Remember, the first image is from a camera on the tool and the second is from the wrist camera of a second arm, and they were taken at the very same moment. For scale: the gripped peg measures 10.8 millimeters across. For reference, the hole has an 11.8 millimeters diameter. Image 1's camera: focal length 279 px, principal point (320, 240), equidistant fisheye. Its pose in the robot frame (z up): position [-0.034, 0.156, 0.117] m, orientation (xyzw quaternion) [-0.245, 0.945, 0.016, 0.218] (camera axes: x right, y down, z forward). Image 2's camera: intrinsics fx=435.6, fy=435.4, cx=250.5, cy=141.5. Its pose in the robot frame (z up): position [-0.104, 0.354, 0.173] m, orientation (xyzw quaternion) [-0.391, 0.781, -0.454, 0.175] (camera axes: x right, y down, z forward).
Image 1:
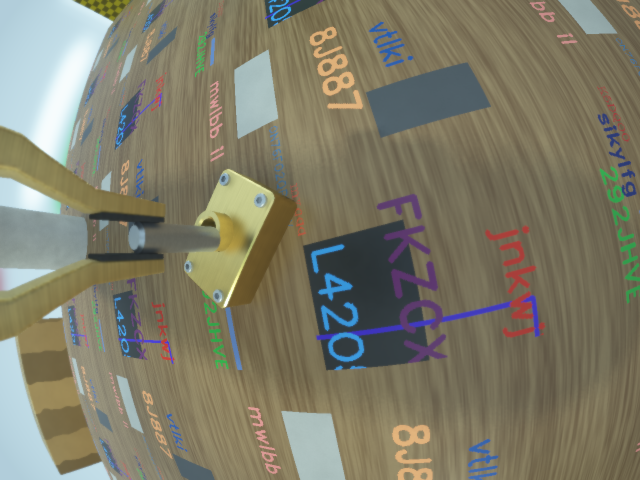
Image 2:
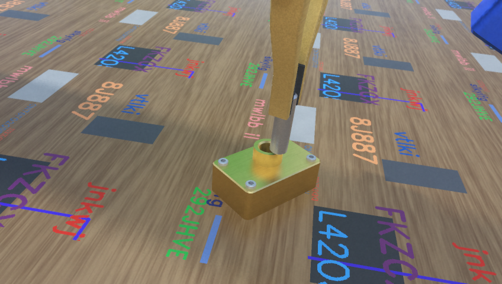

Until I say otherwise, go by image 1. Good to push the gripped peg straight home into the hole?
No. Swing the gripped peg's rear end 3 degrees toward the top of the picture and 3 degrees away from the viewer, pivoting on its tip. Shift the gripped peg 3.5 mm toward the top of the picture and 7.8 mm away from the viewer. Then slide it straight in.
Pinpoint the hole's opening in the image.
(206, 230)
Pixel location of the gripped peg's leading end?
(213, 239)
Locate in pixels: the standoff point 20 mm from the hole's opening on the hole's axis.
(171, 225)
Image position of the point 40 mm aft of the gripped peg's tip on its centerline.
(134, 237)
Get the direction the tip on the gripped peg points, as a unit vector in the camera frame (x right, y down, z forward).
[0.38, 0.01, 0.92]
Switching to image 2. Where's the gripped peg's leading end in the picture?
(278, 150)
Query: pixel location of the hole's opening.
(268, 146)
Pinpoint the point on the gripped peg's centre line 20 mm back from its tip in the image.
(282, 123)
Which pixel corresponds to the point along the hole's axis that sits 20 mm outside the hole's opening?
(272, 118)
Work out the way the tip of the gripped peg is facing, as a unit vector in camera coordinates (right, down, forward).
[-0.10, 0.80, 0.59]
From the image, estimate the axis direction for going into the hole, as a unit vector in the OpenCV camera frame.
[-0.08, 0.85, 0.53]
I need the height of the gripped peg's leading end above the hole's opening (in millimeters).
1.8 mm
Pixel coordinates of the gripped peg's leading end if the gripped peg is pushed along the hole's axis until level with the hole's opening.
(277, 153)
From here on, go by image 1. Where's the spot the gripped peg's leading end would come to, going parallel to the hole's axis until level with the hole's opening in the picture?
(216, 239)
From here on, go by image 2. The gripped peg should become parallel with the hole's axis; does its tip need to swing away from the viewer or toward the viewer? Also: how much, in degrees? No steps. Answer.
toward, 4 degrees
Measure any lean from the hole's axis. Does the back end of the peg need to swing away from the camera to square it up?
Yes
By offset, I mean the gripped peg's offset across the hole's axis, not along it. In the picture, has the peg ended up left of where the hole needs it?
No
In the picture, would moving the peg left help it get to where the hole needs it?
Yes
